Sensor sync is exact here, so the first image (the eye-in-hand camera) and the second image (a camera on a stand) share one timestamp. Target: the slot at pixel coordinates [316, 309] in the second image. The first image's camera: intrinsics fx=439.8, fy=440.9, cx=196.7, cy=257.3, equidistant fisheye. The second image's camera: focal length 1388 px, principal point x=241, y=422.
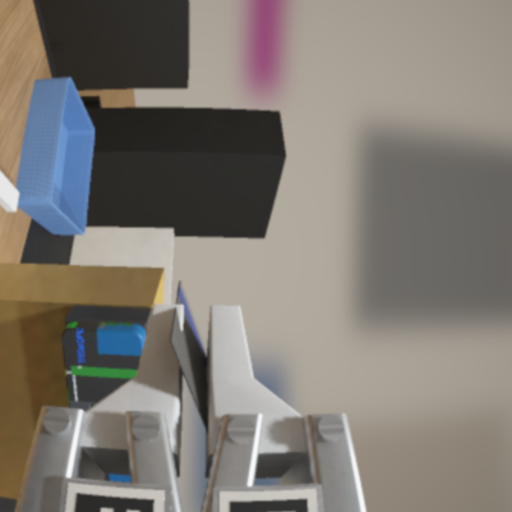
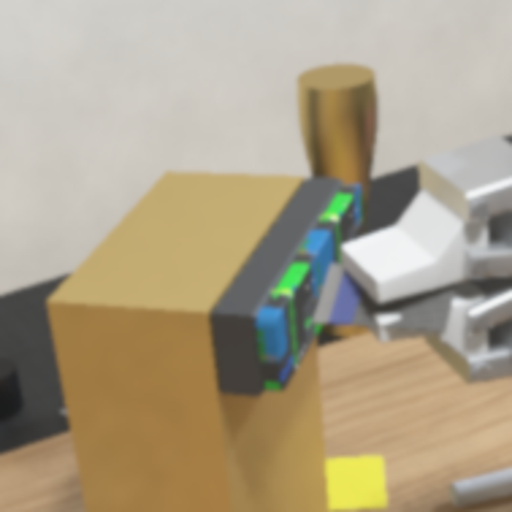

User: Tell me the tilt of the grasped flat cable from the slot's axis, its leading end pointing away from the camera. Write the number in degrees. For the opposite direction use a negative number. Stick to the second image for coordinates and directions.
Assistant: 0
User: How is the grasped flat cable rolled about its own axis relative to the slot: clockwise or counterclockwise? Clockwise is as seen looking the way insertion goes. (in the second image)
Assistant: Counterclockwise
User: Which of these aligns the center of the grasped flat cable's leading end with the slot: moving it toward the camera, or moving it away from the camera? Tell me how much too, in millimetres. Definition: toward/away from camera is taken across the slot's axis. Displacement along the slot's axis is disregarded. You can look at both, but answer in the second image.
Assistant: Away, 57 mm
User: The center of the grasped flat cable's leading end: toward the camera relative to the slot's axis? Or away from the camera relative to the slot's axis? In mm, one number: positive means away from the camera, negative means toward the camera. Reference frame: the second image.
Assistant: -57
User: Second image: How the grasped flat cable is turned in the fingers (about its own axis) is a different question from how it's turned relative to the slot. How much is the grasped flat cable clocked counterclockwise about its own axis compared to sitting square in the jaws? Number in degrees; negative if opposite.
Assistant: 20
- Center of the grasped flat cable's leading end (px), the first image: x=193, y=318
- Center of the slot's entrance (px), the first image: x=95, y=432
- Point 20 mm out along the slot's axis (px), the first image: x=81, y=471
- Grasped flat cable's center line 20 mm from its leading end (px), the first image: x=192, y=355
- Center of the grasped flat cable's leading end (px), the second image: x=322, y=292
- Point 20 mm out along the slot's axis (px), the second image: x=381, y=314
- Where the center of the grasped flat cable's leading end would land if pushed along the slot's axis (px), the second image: x=258, y=288
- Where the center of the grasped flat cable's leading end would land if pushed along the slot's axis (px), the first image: x=194, y=296
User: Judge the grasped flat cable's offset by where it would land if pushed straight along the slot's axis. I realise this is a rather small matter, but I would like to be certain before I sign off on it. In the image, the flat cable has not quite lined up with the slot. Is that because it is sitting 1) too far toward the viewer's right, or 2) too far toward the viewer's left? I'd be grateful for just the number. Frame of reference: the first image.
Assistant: 1
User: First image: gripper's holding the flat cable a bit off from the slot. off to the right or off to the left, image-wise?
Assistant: to the right
